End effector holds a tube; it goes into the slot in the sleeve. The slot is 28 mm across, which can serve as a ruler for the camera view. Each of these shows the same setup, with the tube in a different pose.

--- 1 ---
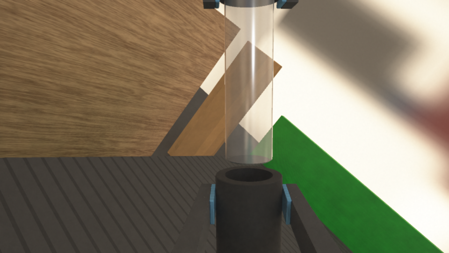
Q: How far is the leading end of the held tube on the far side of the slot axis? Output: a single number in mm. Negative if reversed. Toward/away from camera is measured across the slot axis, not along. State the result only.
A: 0

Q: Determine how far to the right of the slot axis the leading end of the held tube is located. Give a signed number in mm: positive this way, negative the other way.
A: 0

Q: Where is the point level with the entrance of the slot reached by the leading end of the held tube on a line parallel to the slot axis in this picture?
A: (248, 174)

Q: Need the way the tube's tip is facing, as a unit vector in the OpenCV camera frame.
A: [0.01, 0.99, 0.13]

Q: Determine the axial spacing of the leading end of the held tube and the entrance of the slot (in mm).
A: 9

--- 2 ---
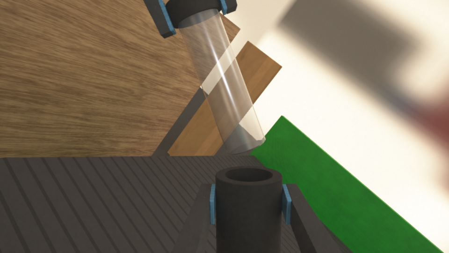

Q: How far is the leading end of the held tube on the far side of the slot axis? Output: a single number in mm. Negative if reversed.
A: 27

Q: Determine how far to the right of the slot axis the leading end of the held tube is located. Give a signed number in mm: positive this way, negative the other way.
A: -1

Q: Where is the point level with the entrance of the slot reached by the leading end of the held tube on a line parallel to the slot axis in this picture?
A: (246, 162)

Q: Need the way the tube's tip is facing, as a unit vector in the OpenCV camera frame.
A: [0.36, 0.92, 0.13]

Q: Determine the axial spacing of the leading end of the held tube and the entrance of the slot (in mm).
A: 11

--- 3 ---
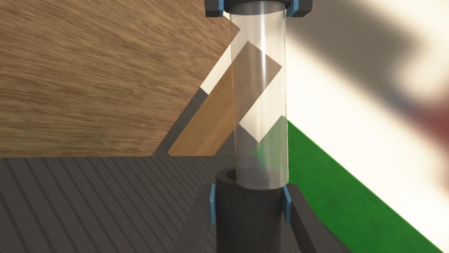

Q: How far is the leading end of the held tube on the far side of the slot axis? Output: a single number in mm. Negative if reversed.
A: -17

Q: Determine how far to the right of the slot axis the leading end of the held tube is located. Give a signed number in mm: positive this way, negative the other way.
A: 8

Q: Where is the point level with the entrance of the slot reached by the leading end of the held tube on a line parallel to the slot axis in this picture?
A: (262, 183)

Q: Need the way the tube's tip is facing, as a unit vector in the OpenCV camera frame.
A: [0.05, 0.99, 0.14]

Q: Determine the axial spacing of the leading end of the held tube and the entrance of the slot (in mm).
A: 1

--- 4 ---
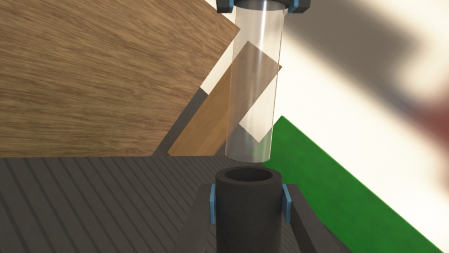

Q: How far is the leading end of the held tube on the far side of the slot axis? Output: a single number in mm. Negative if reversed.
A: 9

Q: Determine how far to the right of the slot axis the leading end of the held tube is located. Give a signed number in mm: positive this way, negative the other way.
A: -1

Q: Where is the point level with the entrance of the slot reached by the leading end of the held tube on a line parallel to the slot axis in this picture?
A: (247, 170)

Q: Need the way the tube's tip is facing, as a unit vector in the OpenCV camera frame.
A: [-0.07, 0.98, 0.18]

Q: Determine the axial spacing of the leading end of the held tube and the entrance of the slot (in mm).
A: 8

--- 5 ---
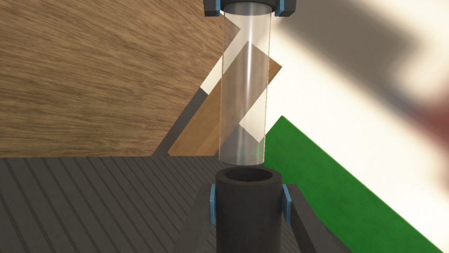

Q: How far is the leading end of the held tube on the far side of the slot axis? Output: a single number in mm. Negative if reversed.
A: 6

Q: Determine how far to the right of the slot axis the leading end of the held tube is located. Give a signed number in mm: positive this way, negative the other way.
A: -4

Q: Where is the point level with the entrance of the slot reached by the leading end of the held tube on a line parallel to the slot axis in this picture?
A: (241, 171)

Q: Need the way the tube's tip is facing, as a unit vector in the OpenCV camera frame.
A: [-0.04, 0.99, 0.11]

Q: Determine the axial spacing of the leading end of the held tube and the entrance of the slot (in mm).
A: 6

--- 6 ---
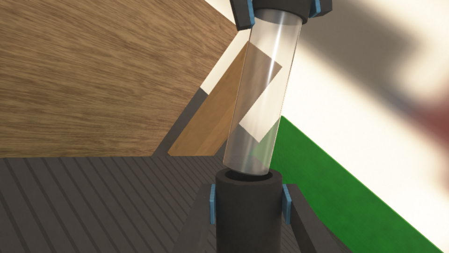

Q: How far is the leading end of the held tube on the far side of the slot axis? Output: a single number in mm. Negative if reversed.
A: 2

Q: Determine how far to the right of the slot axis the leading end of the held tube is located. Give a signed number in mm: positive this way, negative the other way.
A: -2

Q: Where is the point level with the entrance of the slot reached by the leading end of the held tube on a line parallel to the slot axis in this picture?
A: (245, 173)

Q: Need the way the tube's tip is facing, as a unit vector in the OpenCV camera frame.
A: [-0.20, 0.97, 0.11]

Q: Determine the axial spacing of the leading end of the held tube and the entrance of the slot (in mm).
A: 3
